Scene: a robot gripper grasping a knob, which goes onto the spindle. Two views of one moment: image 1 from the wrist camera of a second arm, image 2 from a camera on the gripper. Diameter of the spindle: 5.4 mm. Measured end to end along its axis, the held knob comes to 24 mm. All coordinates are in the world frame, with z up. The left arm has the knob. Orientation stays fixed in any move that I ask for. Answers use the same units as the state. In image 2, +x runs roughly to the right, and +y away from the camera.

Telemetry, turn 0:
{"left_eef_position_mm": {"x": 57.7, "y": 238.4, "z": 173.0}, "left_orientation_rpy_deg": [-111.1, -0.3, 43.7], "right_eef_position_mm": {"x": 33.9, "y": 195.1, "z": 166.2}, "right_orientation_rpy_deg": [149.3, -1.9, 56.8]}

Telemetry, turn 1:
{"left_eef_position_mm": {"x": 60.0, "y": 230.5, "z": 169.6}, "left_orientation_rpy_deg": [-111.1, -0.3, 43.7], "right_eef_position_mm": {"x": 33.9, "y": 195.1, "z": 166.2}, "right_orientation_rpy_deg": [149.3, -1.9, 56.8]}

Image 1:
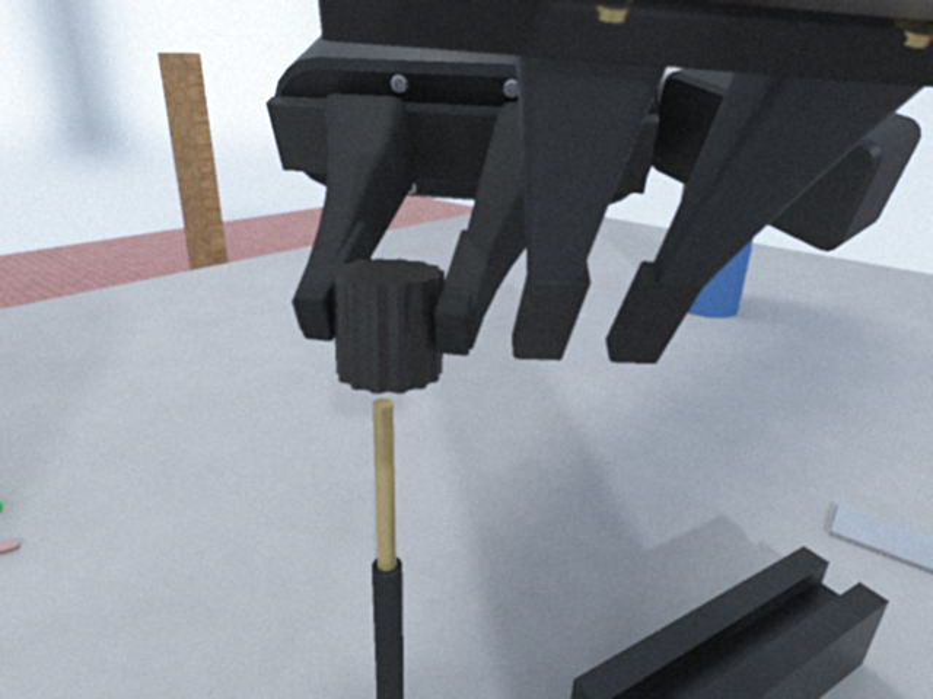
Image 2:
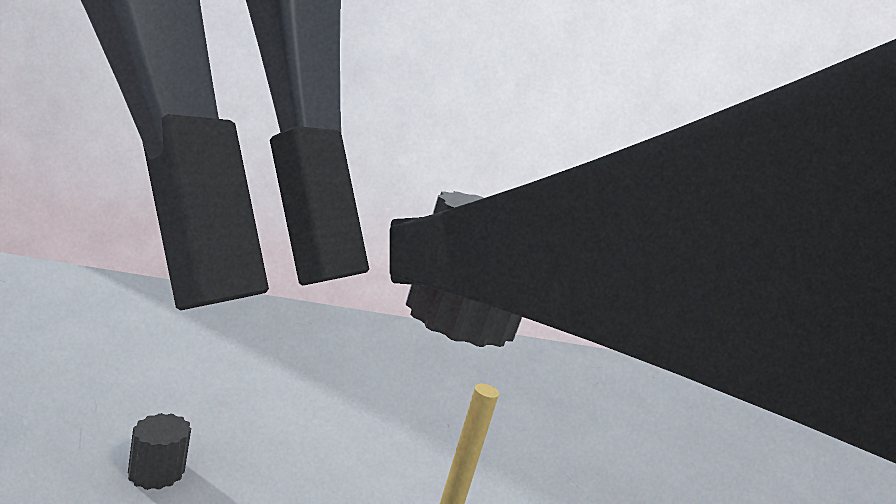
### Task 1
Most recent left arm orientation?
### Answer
[-111.1, -0.3, 43.7]

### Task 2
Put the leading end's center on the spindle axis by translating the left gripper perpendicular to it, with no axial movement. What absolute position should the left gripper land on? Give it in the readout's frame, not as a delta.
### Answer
{"x": 69.4, "y": 227.4, "z": 169.6}
